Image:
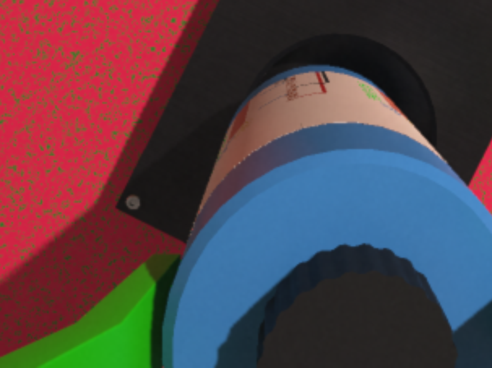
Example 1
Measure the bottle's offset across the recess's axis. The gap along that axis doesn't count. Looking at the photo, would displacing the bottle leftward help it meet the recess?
No
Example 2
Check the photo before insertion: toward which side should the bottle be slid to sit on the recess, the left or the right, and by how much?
The right, 4.6 mm
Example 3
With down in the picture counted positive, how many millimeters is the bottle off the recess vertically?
2.8 mm
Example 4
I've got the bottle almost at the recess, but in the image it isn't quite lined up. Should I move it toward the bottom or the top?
top
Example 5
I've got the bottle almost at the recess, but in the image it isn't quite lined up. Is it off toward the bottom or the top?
bottom
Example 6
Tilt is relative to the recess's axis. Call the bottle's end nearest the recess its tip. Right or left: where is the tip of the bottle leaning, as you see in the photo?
left
